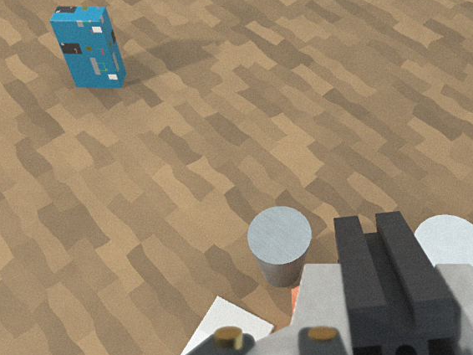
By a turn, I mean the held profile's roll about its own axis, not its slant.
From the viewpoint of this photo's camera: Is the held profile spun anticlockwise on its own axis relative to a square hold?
yes

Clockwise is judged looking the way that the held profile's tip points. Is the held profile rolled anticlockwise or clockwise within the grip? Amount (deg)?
anticlockwise, 6°

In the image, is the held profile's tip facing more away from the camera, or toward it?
away
